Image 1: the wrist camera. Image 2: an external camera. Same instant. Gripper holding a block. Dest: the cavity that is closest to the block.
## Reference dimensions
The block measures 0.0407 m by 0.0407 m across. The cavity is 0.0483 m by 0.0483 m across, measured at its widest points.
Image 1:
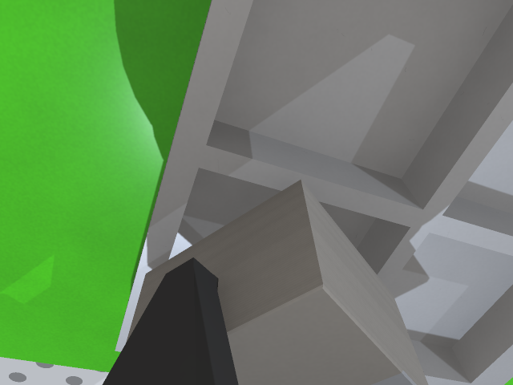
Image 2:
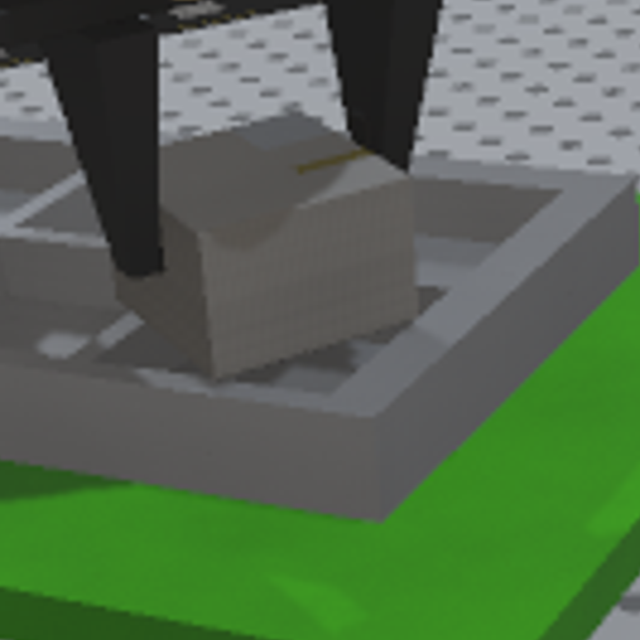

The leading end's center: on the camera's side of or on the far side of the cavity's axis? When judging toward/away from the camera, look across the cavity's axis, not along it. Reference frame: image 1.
camera's side
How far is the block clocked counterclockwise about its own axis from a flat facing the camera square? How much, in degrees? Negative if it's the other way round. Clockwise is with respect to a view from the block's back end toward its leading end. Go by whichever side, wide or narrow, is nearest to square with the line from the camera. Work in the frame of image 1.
32
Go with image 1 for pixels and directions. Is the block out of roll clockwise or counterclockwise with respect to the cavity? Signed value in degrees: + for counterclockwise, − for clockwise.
-34
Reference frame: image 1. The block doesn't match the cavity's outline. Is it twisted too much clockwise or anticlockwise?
clockwise
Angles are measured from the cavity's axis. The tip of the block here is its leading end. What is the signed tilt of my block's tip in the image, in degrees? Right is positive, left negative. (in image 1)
2°
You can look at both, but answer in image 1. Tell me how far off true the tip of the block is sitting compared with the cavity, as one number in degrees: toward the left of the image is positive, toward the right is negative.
-2°
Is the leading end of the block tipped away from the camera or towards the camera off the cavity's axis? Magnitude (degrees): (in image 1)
towards, 1°
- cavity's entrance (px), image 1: [270, 280]
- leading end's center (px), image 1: [274, 283]
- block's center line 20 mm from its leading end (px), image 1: [280, 363]
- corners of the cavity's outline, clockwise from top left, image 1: [198, 167], [410, 227], [319, 357], [146, 327]
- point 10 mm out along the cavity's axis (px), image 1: [274, 314]
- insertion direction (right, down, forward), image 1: [-0.07, -0.55, 0.83]
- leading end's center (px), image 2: [265, 310]
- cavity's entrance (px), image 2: [274, 324]
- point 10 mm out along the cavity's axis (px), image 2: [268, 272]
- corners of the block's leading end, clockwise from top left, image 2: [116, 301], [310, 245], [419, 319], [215, 381]
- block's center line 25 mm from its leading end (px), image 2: [253, 179]
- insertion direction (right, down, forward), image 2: [0.08, 0.86, 0.50]
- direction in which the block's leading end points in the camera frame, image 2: [0.06, 0.84, 0.54]
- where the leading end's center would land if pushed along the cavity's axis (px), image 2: [266, 323]
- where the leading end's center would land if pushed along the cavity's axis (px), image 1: [272, 275]
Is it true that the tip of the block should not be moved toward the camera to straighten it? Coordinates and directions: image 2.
No
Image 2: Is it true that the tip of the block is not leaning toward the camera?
Yes
